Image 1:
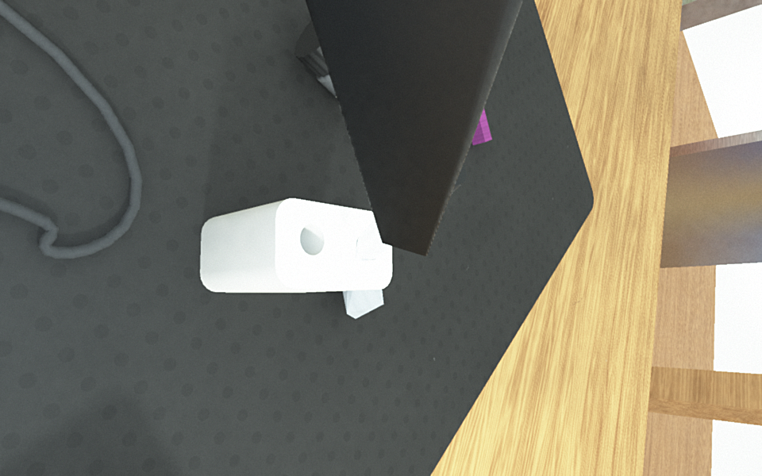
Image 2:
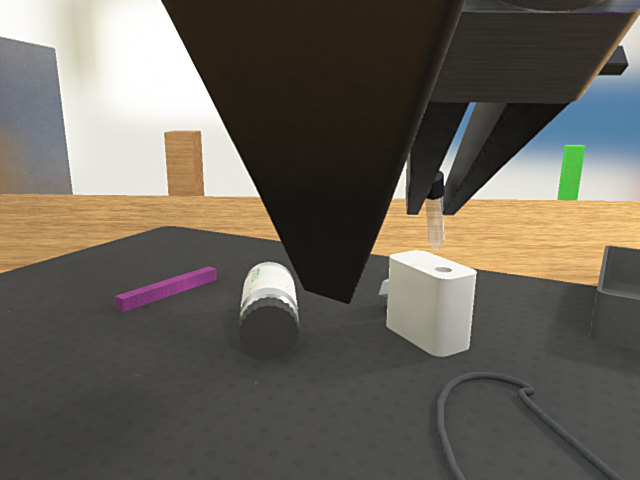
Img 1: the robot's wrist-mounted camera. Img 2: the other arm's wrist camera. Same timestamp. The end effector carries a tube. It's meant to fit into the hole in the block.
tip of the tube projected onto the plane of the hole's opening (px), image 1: (341, 260)
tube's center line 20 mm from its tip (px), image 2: (435, 222)
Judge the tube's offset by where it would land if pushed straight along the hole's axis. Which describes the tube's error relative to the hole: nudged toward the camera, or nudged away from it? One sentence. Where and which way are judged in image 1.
It's nudged away from the camera.
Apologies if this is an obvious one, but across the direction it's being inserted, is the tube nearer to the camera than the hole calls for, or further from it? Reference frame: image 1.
further
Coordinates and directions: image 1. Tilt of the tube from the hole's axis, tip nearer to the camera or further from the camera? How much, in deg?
13 degrees further
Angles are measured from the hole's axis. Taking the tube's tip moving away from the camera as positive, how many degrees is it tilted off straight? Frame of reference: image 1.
13°
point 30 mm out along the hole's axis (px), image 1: (382, 229)
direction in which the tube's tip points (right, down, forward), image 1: [-0.47, 0.47, 0.75]
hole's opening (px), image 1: (312, 239)
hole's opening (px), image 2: (443, 269)
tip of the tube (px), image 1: (357, 258)
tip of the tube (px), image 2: (436, 249)
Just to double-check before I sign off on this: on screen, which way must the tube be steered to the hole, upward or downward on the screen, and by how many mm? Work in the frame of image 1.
Upward, 7.7 mm
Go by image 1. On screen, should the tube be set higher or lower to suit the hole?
higher
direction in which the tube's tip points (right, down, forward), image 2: [0.19, 0.76, 0.63]
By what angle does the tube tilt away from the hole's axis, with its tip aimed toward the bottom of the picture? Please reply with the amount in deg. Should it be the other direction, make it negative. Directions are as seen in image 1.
24
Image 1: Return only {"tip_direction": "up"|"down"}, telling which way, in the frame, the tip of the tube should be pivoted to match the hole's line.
{"tip_direction": "up"}
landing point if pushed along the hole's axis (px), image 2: (435, 262)
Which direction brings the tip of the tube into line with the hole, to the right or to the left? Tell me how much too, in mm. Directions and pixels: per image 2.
4.4 mm right
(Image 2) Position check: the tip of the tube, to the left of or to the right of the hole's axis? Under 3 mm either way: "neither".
left
